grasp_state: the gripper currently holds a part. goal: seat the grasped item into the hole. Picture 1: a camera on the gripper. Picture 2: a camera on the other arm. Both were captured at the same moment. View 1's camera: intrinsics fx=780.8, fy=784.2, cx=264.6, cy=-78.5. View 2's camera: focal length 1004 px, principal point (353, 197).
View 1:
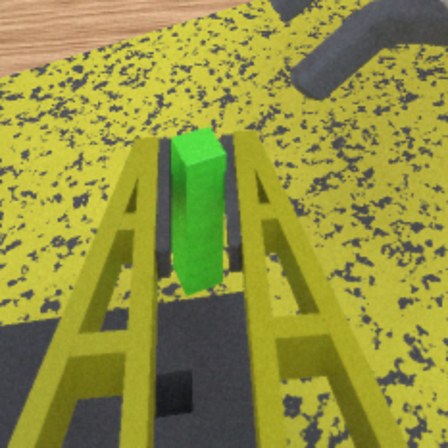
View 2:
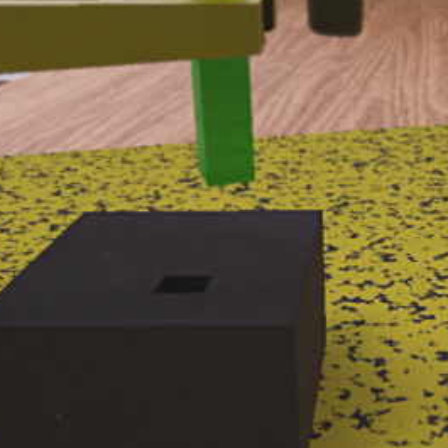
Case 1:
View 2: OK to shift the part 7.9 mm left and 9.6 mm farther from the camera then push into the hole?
Not yet. Tilt the part's upper end 7 degrees farther from the camera, pivoting on its tip. Twist it 21 degrees clockwise, as seen from its upper end. Then make that move, and guide it straight in.
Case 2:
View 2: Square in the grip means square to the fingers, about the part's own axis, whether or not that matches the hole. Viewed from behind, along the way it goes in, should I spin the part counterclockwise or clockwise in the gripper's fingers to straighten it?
clockwise
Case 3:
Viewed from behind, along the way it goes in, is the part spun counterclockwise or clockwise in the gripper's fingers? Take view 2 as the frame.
counterclockwise
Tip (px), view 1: (197, 275)
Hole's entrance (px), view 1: (171, 393)
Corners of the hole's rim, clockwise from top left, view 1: (150, 375), (192, 369), (192, 412), (148, 419)
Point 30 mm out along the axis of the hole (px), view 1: (146, 292)
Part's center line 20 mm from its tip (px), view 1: (197, 198)
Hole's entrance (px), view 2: (183, 283)
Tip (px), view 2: (226, 176)
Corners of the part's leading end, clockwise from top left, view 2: (198, 171), (244, 165), (255, 181), (207, 187)
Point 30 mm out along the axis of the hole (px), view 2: (170, 105)
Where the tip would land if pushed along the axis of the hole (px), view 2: (233, 300)
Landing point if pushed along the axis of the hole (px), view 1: (209, 340)
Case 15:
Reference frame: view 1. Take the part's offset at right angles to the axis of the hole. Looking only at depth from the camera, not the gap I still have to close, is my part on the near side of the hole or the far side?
It's on the far side.
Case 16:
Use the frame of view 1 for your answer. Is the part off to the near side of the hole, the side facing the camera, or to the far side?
far
